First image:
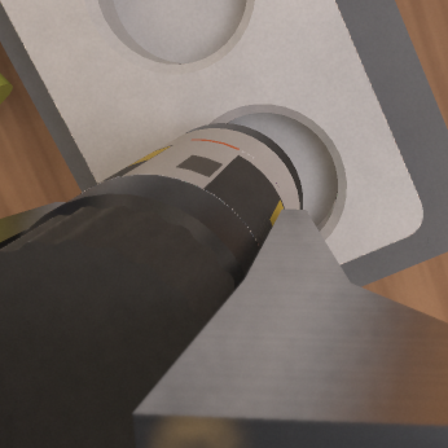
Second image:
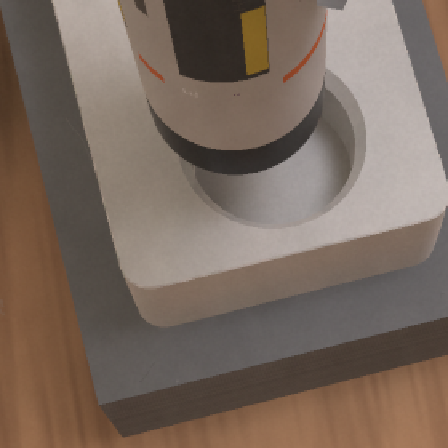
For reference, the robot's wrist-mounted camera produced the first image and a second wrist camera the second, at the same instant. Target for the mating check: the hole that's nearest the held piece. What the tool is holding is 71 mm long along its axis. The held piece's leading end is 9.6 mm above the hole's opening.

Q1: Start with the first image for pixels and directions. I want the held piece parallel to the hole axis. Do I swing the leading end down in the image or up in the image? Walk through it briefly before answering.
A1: Leading end at x=229, y=196
50 mm back along its center line: x=148, y=294
If it were straight, that would be at x=151, y=283
The difference has a component of 11.5 px down in the image
At about 7.38 px/mm, that's 11.5 / 7.38 = 1.6 mm
Its back end leans asin(1.6 / 50) = 2° that way, so its leading end points up in the image
Final answer: down

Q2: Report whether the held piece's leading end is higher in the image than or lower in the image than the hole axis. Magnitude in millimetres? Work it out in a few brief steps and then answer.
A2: Leading end at x=229, y=196, hole at x=264, y=186
Gap along the axis ≈ 9.6 mm
Pushed straight in, it lands at x=237, y=186
Its miss has a component of 0.5 px down in the image
Scale that way ≈ 4.53 px/mm
Offset = 0.5 / 4.53 = 0.1 mm
Final answer: 0.1 mm lower

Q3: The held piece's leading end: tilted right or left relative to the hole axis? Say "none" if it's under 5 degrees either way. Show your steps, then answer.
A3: Leading end at x=229, y=196
50 mm back along its center line: x=148, y=294
If it were straight, that would be at x=151, y=283
The difference has a component of 4.4 px left
At about 7.74 px/mm, that's 4.4 / 7.74 = 0.6 mm
Its back end leans asin(0.6 / 50) = 1° that way, so its leading end points right
Final answer: none
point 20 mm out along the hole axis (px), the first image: x=249, y=208
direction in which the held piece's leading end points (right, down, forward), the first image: [0.04, -0.26, 0.96]
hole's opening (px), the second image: x=272, y=139
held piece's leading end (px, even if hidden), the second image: x=237, y=98
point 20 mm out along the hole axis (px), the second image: x=268, y=58
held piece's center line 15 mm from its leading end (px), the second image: x=229, y=34
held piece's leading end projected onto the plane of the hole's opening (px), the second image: x=241, y=134

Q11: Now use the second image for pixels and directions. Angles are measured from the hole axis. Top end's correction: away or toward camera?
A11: away

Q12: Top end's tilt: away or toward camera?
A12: toward
